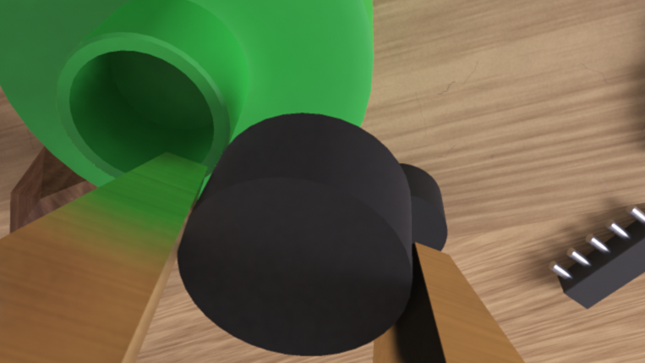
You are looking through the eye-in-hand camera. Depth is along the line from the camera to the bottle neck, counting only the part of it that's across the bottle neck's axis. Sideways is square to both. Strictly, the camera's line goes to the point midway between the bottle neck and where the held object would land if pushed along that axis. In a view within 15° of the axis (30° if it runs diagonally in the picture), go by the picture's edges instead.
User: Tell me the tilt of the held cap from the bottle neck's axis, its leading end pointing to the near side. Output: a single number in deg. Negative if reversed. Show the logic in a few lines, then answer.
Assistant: Leading end at (311, 203)
10 mm back along its center line: (301, 242)
If it were straight, that would be at (305, 243)
The difference has a component of 0.1 px to the near side
At about 5.35 px/mm, that's 0.1 / 5.35 = 0.0 mm
Its tail end leans asin(0.0 / 10) = 0° that way
Answer: 0
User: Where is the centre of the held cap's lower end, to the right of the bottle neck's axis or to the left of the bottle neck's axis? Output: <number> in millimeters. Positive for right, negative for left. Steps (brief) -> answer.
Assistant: Leading end at (311, 203), bottle neck at (142, 120)
Gap along the axis ≈ 4.7 mm
Pushed straight on, it lands at (313, 186)
Its miss has a component of 183.2 px right
Scale that way ≈ 6.36 px/mm
Offset = 183.2 / 6.36 = 28.8 mm
Answer: 28.8
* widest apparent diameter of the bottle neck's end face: 180 px
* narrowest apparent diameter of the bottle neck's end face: 138 px
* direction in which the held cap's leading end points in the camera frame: [0.10, -0.59, 0.80]
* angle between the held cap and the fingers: 4 degrees
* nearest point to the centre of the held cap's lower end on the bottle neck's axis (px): (132, 135)
